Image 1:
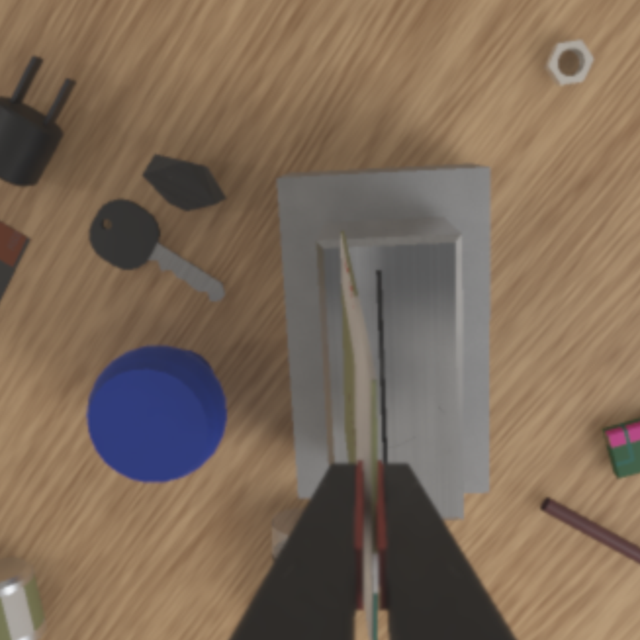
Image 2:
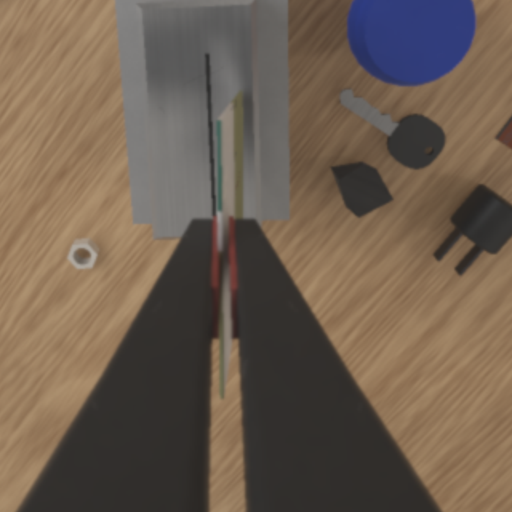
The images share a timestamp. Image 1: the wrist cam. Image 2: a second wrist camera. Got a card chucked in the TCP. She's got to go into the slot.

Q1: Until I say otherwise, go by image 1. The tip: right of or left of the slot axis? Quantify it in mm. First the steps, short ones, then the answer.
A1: Tip at (344, 336), slot at (382, 374)
Gap along the axis ≈ 3.8 mm
Pushed straight in, it lands at (344, 333)
Its miss has a component of 38.0 px left
Scale that way ≈ 3.87 px/mm
Offset = 38.0 / 3.87 = 9.8 mm
Answer: left, 9.8 mm
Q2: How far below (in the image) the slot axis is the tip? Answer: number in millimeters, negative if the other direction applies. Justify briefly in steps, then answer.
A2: Tip at (344, 336), slot at (382, 374)
Gap along the axis ≈ 3.8 mm
Pushed straight in, it lands at (344, 333)
Its miss has a component of 41.0 px up in the image
Scale that way ≈ 3.74 px/mm
Offset = 41.0 / 3.74 = 11.0 mm
Answer: -11.0
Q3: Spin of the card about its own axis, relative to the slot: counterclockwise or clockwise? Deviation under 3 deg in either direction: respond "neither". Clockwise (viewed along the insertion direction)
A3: neither
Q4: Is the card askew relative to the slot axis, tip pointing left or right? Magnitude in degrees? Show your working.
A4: Tip at (344, 336)
50 mm back along its center line: (358, 429)
If it were straight, that would be at (337, 397)
The difference has a component of 20.5 px right
At about 5.17 px/mm, that's 20.5 / 5.17 = 4.0 mm
Its back end leans asin(4.0 / 50) = 5° that way, so its tip points left
Answer: left, 5 deg
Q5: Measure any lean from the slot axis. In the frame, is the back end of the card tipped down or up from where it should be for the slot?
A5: down
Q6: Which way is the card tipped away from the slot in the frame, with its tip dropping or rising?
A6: rising
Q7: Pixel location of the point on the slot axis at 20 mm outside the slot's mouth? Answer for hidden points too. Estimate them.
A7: (384, 398)
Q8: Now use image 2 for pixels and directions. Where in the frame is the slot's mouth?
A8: (211, 138)
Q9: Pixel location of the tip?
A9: (241, 175)
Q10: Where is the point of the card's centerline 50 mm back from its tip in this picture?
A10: (232, 215)
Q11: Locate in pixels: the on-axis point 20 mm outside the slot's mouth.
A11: (210, 157)
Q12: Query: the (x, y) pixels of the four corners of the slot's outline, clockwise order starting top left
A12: (205, 56), (209, 56), (216, 215), (212, 215)
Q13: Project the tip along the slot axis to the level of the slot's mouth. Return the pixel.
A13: (241, 172)
